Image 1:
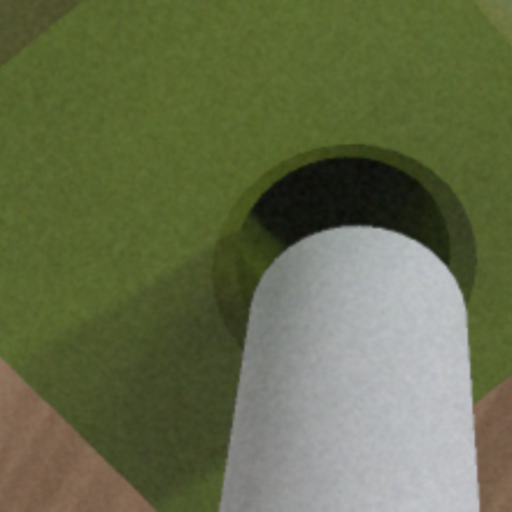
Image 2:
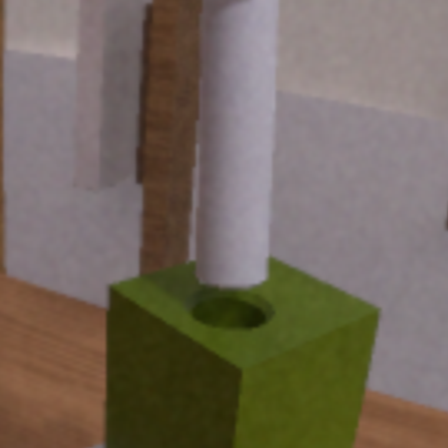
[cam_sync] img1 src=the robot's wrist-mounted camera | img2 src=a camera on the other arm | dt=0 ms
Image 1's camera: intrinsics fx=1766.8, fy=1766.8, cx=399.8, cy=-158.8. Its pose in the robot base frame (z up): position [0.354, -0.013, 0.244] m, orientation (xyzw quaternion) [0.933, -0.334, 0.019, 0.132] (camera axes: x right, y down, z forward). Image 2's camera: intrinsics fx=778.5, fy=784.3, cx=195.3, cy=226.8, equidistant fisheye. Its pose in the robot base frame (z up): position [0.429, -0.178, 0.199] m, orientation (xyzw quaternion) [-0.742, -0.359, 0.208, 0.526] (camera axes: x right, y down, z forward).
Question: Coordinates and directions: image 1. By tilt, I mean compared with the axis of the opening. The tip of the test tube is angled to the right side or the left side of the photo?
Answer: It is angled to the right side.
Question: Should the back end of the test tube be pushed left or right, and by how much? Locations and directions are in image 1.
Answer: Right, 7°
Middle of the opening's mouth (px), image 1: (345, 268)
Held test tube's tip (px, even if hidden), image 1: (358, 316)
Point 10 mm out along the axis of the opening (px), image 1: (358, 334)
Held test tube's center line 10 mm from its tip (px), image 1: (355, 397)
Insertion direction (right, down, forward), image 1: [-0.12, -0.23, 0.96]
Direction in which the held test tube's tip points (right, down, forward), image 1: [0.00, -0.27, 0.96]
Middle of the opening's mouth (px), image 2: (229, 307)
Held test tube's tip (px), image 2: (230, 279)
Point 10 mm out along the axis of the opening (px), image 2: (233, 265)
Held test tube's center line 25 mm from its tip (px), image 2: (235, 163)
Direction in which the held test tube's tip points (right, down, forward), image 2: [-0.02, 0.97, 0.24]
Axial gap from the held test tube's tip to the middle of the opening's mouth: 7.0 mm
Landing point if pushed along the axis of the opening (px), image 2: (227, 308)
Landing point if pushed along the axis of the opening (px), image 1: (349, 271)
